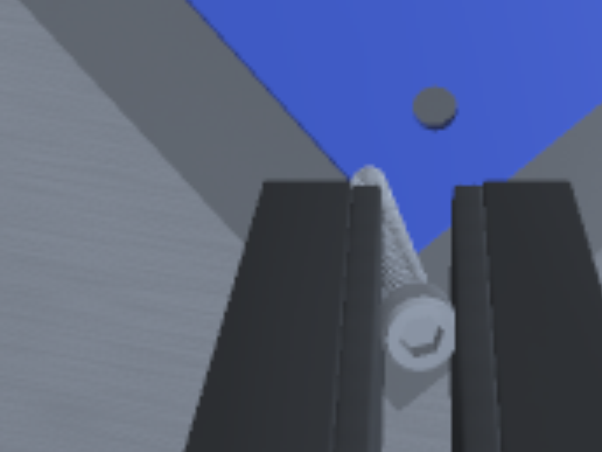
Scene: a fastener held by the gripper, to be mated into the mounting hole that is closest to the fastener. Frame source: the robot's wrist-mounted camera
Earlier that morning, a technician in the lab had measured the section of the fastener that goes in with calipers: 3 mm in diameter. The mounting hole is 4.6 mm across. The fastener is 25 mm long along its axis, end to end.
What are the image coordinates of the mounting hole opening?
(434, 108)
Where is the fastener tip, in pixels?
(368, 183)
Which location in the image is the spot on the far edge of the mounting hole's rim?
(433, 130)
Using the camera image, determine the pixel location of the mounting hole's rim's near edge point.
(435, 86)
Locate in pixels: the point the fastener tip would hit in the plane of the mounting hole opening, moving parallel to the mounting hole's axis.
(377, 111)
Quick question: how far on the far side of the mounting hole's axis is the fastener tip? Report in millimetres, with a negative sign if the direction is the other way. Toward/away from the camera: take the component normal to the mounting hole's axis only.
0
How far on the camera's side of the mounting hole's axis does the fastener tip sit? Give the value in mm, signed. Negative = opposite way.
0
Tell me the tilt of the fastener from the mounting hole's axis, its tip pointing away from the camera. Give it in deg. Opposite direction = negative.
0
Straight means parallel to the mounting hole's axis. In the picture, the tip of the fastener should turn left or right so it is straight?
right
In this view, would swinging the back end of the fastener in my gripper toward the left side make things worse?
No
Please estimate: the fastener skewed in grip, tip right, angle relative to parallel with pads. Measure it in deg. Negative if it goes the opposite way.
-10
